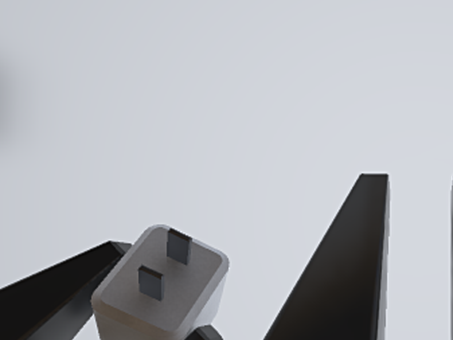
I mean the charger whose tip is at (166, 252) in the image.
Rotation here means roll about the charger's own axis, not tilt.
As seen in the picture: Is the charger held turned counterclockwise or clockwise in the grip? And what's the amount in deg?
21° counterclockwise
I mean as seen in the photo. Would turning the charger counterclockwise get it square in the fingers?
No
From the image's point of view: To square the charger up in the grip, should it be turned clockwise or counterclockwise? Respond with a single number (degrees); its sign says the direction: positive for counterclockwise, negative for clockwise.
-21
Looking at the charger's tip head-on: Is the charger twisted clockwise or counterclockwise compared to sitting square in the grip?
Counterclockwise
